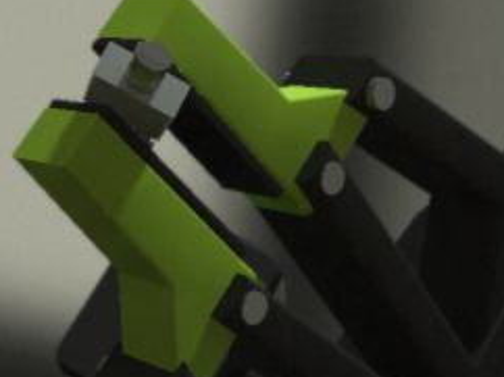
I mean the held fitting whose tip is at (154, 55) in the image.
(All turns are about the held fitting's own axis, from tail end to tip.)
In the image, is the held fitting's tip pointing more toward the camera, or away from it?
toward

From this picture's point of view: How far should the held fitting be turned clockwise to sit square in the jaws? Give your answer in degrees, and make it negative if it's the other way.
5
